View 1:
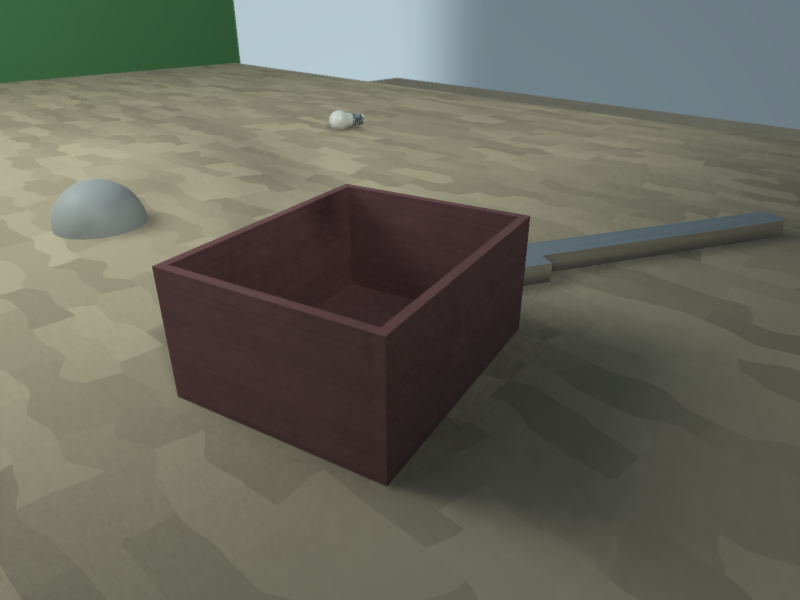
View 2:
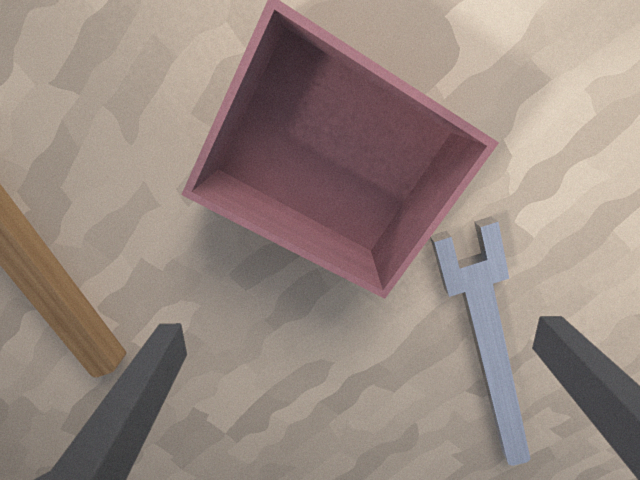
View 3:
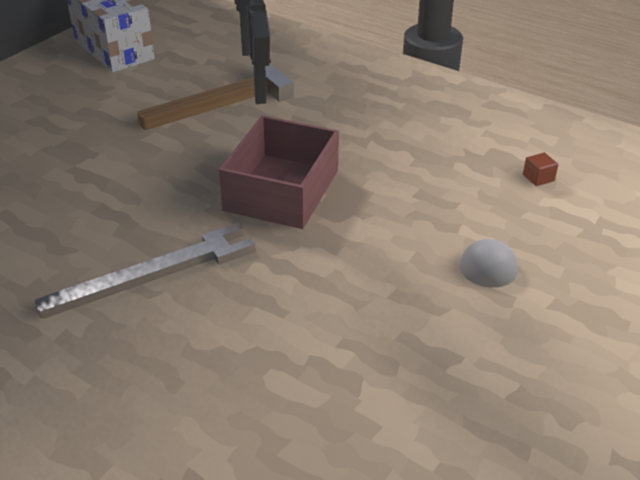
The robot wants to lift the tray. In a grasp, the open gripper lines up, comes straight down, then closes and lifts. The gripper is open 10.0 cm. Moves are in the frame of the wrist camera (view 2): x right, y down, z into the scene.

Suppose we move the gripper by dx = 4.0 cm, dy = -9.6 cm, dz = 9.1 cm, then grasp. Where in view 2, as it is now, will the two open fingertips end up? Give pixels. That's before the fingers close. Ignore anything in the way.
(322, 111) and (514, 106)

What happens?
It's held firmly, and lifts cleanly.

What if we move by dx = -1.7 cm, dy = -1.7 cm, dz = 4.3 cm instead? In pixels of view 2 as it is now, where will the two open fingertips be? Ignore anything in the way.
(180, 268) and (432, 263)

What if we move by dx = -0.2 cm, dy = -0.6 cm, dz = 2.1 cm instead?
(201, 306) and (495, 300)

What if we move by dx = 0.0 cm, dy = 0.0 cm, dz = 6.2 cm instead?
(233, 303) and (457, 299)

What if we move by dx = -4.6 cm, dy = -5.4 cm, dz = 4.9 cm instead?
(116, 178) and (358, 173)

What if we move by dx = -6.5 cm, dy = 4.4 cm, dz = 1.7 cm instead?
(6, 460) and (309, 455)
